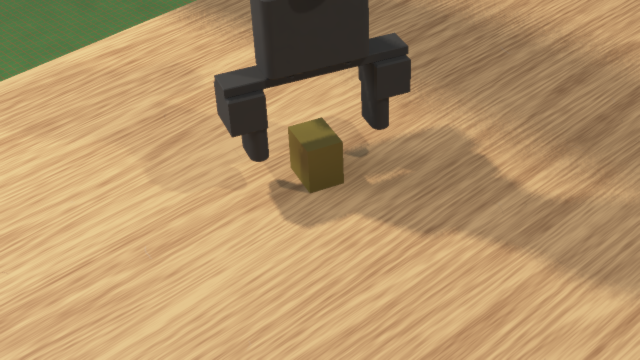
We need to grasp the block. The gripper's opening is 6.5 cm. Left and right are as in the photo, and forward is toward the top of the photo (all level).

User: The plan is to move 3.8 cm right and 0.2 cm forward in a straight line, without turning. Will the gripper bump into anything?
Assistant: Yes
